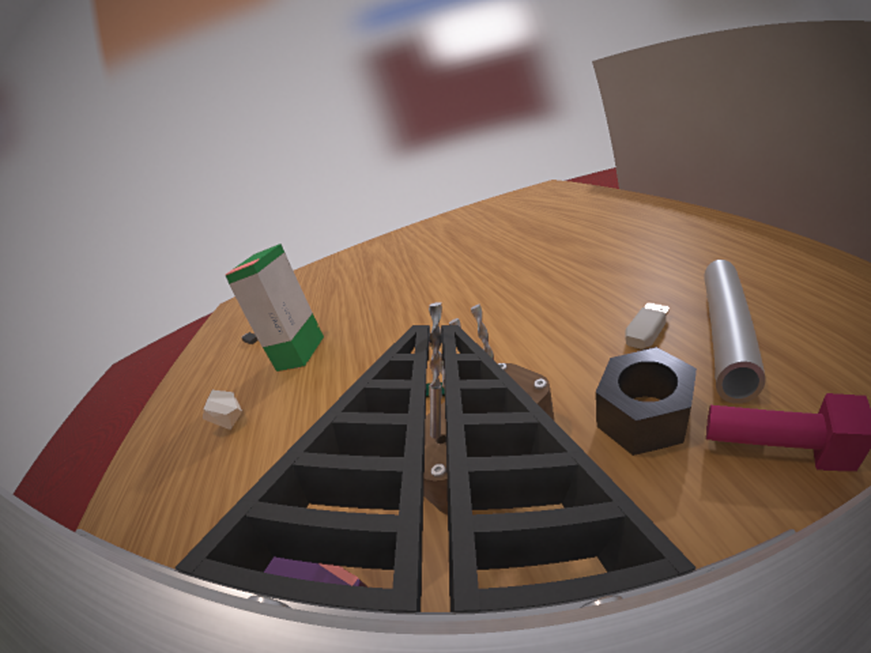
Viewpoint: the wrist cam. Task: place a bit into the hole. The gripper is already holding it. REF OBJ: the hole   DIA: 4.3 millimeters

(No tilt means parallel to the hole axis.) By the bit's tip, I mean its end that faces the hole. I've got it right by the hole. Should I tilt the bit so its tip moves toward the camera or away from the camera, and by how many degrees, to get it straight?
Tip toward the camera, 5°
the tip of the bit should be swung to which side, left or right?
right
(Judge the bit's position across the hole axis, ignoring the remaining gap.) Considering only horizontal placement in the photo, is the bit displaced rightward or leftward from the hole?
It's displaced leftward.
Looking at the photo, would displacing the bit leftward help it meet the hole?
No
